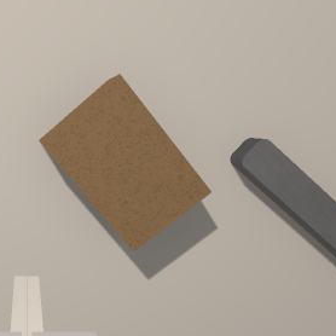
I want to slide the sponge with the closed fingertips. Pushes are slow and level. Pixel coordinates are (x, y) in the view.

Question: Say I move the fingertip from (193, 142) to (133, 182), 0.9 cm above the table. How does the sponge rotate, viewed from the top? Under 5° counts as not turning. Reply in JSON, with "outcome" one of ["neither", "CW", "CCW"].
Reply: {"outcome": "CW"}
